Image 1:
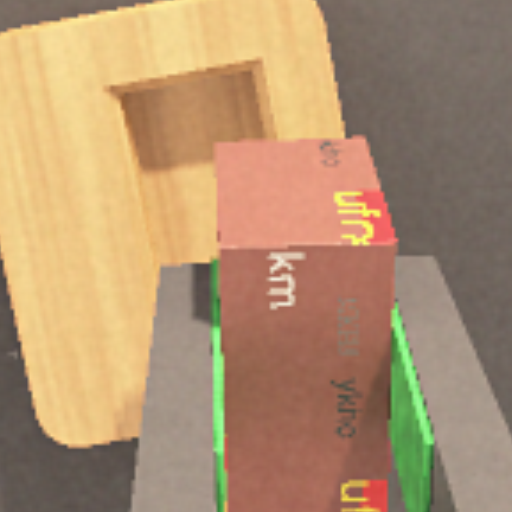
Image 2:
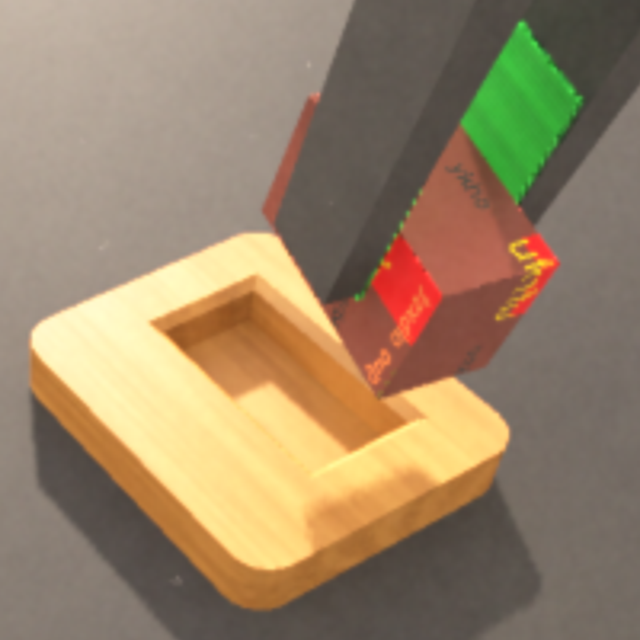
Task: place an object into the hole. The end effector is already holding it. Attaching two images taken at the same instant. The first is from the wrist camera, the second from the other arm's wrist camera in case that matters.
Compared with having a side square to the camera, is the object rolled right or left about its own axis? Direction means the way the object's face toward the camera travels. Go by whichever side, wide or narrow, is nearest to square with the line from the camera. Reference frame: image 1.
Right
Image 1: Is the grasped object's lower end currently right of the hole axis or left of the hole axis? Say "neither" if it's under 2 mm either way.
Right
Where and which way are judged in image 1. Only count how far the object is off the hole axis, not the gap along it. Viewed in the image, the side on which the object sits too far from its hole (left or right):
Right
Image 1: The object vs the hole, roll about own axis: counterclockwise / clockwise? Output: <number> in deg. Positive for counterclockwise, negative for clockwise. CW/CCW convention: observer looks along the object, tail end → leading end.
-9
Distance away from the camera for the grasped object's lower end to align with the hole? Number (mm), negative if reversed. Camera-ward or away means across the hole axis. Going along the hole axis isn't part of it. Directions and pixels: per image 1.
-3.2
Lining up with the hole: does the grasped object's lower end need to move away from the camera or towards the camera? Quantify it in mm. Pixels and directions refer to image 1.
3.2 mm towards
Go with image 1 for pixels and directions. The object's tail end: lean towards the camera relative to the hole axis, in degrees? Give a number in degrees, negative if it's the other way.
-13
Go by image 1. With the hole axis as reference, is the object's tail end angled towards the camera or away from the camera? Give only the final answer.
Away
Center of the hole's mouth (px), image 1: (209, 211)
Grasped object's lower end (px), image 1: (290, 265)
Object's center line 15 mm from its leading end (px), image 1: (298, 327)
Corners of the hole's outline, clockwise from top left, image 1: (117, 97), (252, 72), (300, 322), (167, 346)
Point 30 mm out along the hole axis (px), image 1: (204, 278)
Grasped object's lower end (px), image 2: (370, 287)
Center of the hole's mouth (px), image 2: (283, 368)
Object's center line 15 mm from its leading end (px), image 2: (402, 230)
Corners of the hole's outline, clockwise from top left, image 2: (162, 324), (255, 282), (412, 415), (314, 466)
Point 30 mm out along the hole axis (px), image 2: (311, 235)
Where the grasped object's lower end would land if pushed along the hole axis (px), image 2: (351, 360)
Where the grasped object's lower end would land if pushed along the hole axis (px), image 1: (285, 228)
